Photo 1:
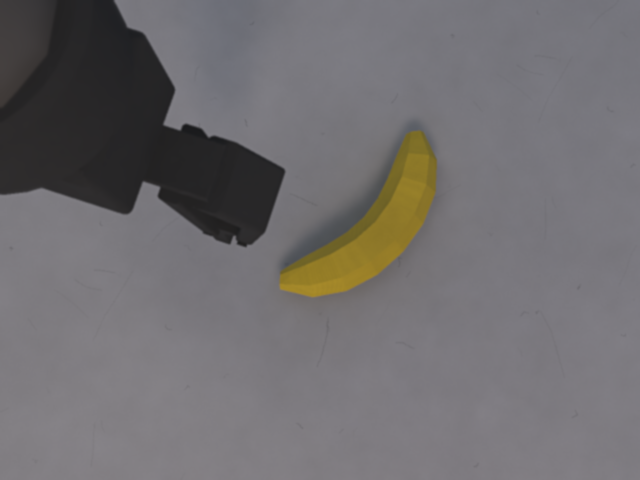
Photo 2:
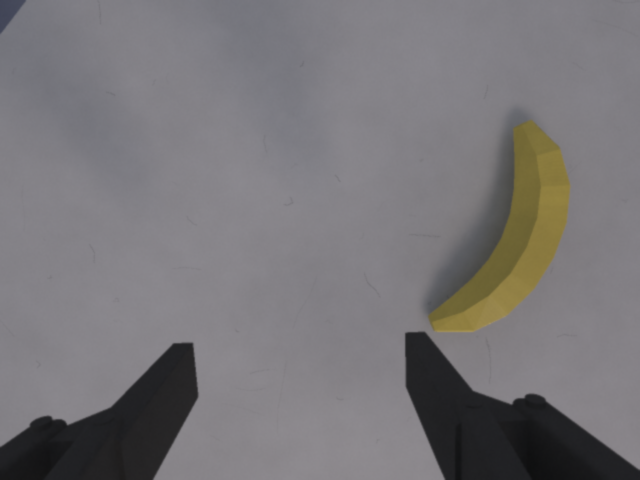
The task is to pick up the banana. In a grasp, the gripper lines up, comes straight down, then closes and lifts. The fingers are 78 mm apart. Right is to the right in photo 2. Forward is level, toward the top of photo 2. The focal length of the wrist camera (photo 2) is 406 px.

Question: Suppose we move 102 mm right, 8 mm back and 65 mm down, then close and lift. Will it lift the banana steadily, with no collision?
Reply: No

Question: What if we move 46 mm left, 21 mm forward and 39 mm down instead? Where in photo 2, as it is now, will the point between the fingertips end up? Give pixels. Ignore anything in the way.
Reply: (203, 283)

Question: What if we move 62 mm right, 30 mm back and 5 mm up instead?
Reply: (468, 446)

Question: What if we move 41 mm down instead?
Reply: (305, 325)

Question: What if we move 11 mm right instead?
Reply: (330, 365)

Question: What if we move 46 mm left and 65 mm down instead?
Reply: (220, 309)

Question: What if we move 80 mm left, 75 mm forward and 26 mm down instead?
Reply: (104, 162)

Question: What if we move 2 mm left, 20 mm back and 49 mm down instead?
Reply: (300, 357)
